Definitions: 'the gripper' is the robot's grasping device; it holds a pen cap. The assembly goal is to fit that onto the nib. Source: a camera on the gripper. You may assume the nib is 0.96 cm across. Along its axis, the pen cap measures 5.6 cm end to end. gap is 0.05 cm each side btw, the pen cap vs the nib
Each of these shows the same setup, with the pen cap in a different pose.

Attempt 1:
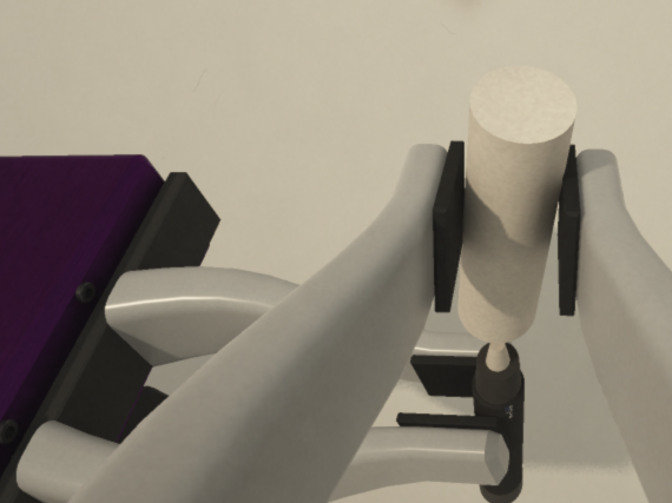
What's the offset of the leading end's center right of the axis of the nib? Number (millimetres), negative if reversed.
0.2

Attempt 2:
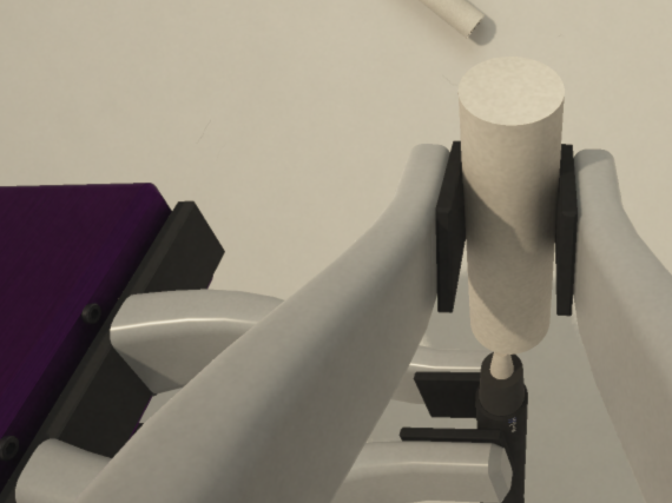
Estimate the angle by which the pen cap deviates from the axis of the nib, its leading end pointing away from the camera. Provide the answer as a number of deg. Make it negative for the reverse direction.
0
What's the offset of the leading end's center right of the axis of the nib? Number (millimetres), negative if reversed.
1.6

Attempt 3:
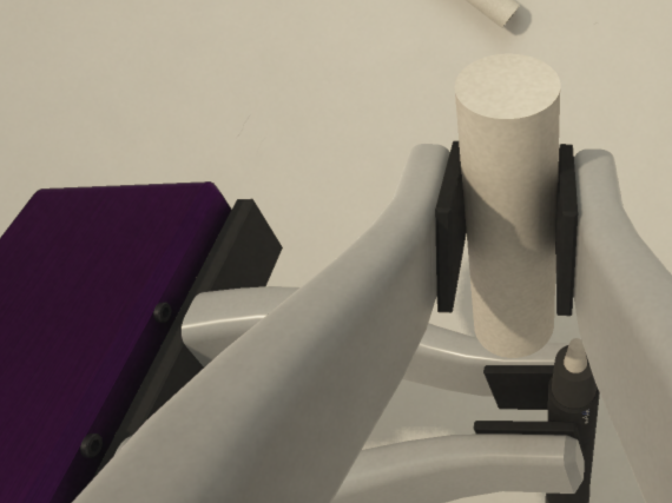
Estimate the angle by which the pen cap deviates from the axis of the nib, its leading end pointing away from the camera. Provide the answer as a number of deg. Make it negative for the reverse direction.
-3
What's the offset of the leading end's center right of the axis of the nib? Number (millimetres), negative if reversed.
-12.0

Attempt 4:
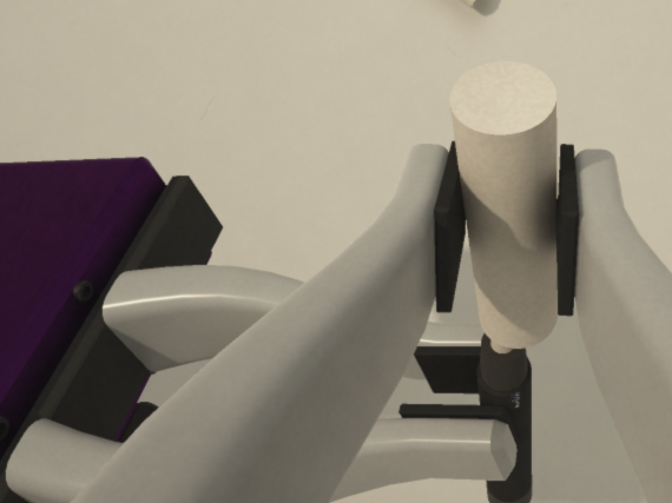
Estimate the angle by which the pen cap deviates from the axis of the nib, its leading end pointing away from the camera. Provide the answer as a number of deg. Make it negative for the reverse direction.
1
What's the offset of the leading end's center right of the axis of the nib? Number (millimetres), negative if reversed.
3.2

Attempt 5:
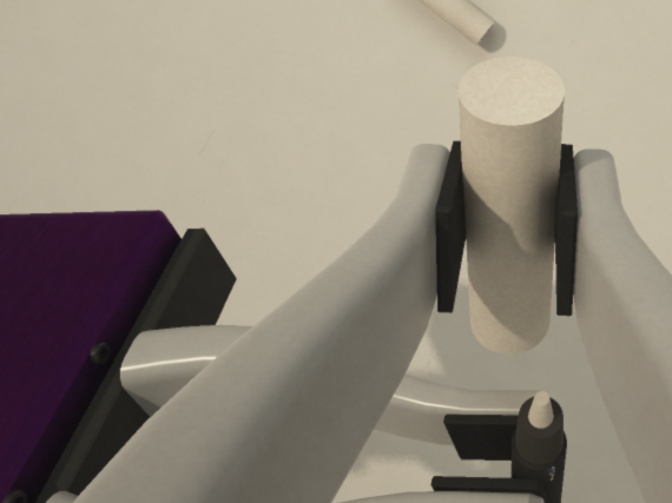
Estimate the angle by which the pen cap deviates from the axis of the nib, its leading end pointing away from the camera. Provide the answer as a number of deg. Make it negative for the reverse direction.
0
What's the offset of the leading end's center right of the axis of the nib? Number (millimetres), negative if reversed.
-6.3

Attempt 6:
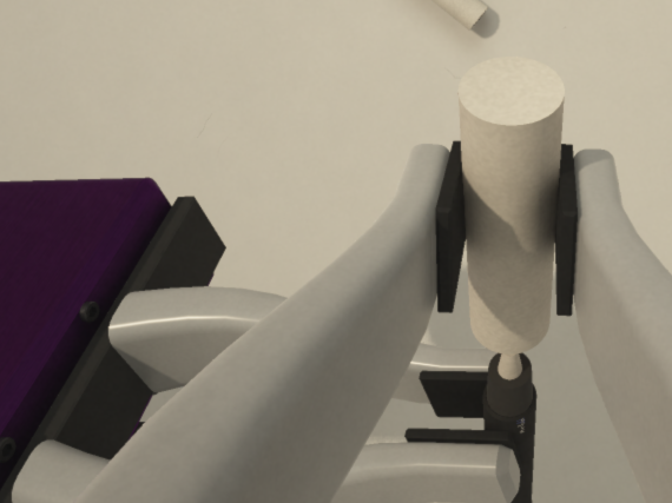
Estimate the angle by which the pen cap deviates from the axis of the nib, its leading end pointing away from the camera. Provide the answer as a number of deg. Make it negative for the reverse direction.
0
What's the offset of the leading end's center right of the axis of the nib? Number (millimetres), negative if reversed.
0.0

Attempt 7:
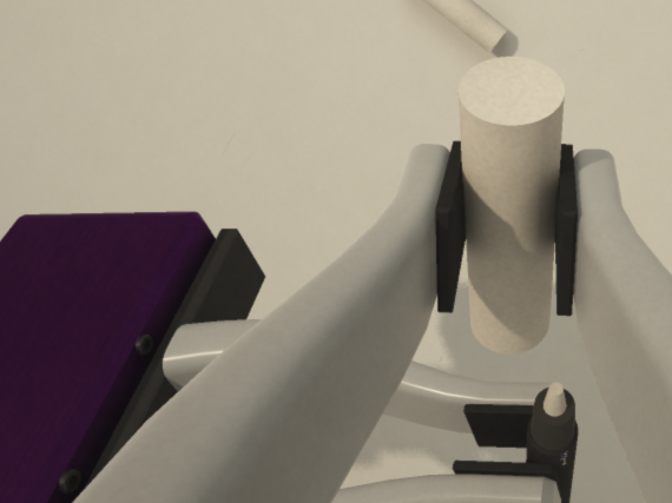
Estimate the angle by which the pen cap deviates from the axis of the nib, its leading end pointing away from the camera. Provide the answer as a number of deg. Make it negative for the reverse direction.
0
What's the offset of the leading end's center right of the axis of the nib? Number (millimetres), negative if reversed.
-9.4

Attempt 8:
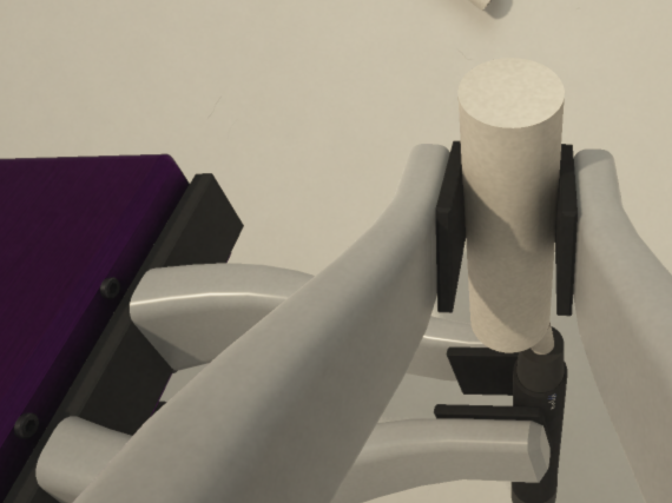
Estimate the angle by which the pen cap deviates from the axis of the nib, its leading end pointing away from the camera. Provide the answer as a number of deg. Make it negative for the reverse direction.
0
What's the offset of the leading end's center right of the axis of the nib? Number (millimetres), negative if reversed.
-6.1
